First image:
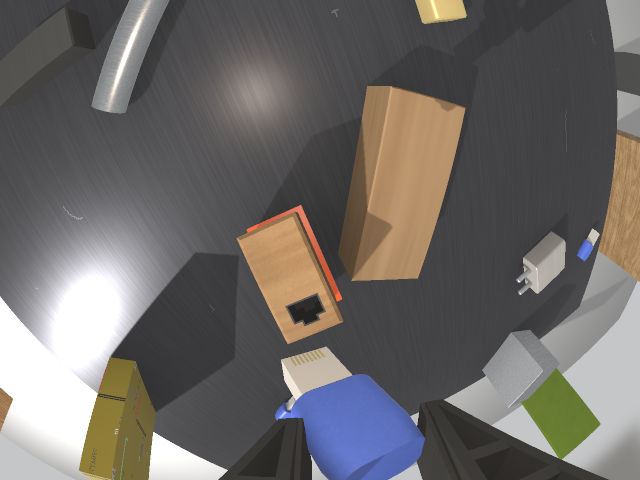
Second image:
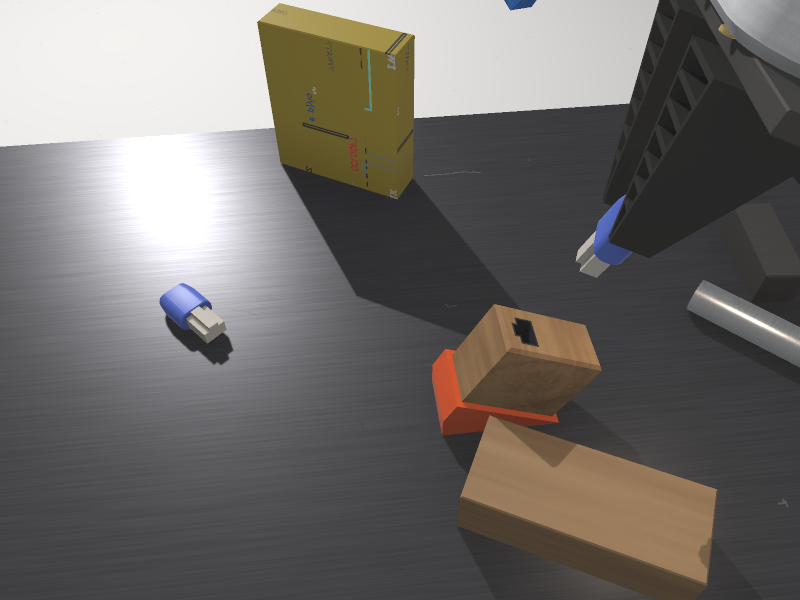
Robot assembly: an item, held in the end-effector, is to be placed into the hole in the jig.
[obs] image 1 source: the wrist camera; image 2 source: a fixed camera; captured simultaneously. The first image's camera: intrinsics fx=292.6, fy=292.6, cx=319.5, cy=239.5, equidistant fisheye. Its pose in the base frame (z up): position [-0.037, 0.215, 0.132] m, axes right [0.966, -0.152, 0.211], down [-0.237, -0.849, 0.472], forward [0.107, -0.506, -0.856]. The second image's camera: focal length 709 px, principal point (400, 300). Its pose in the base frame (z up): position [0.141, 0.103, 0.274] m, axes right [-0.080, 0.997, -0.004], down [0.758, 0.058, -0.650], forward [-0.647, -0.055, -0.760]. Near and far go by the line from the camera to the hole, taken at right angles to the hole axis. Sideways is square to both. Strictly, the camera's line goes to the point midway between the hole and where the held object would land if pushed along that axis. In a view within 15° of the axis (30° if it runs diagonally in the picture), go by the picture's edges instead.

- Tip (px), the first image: (305, 363)
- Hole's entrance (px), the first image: (305, 309)
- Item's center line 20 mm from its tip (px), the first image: (344, 416)
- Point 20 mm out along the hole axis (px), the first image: (305, 328)
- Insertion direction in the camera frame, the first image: [-0.04, -0.09, 1.00]
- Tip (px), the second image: (590, 261)
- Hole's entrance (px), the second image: (526, 332)
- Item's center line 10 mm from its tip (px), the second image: (603, 248)
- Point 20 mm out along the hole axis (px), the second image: (555, 300)
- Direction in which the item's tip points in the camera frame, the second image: [-0.20, 0.40, 0.89]
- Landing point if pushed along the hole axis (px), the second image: (526, 332)
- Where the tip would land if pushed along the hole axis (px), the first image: (305, 309)
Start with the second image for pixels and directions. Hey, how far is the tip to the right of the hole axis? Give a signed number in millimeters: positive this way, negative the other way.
0.0
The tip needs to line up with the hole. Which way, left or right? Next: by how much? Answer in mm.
0.0 mm
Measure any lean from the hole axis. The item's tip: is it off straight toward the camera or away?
Away, by 23°.
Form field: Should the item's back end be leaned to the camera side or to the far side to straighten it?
The back end should be leaned 23° to the far side.
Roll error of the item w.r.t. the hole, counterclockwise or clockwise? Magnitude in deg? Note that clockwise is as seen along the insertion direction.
18° clockwise
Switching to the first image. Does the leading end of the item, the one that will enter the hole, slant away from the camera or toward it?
toward
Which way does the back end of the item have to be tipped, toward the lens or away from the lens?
Toward the lens
